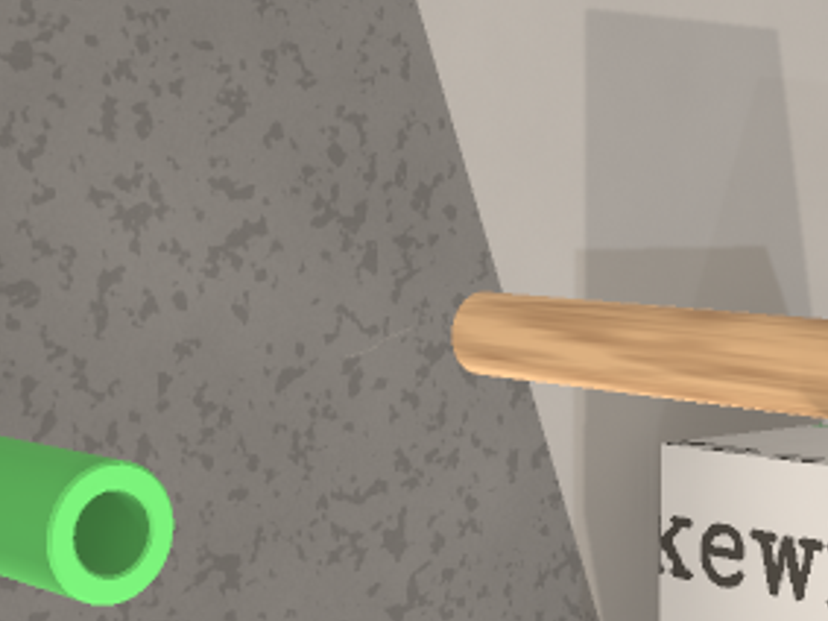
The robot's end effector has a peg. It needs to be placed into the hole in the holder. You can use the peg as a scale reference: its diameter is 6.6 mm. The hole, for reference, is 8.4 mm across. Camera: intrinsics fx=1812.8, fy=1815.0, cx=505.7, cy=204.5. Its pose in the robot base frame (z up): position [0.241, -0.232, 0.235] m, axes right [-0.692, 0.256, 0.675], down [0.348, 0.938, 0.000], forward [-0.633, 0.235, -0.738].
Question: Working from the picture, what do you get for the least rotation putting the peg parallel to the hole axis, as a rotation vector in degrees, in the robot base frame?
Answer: [2, 2, 0]
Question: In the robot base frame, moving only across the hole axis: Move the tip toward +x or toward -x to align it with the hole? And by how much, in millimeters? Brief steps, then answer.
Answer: Move toward the bottom of the picture ≈ 22.5 mm, along [0.55, 0.84, 0.00]
Move further from the camera ≈ 0.8 mm, along [-0.84, 0.55, 0.00]
x: 22.5 × 0.55 + 0.8 × -0.84 = 11.7 mm
=> +x, 11.7 mm
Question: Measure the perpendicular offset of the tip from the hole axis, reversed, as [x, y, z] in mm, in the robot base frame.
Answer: [11.6, 19.2, 0.0]
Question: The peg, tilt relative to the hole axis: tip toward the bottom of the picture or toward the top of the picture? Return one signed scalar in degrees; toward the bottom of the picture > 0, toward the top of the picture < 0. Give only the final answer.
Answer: -1
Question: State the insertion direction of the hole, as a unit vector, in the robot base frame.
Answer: [0.00, 0.00, -1.00]
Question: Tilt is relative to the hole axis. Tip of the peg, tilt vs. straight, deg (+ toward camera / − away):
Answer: 2°
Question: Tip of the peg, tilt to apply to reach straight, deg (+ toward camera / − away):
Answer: -2°
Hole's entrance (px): (113, 533)
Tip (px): (482, 332)
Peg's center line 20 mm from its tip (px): (674, 352)
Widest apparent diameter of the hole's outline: 87 px
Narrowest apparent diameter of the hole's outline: 73 px
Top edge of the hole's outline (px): (122, 490)
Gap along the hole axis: 49.8 mm
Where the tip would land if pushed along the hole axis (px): (150, 306)
